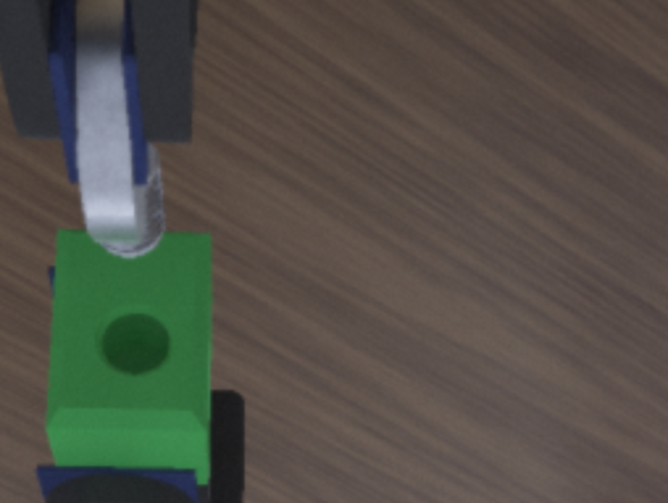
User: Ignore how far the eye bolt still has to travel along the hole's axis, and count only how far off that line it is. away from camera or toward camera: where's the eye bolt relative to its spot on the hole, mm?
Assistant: away from camera, 5 mm

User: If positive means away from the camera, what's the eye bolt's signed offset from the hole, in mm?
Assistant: +5 mm

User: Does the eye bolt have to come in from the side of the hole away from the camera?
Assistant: Yes

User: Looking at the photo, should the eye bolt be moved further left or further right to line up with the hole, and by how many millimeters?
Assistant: Further left, 1 mm

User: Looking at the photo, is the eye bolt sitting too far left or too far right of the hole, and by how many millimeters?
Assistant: Too far right, 1 mm
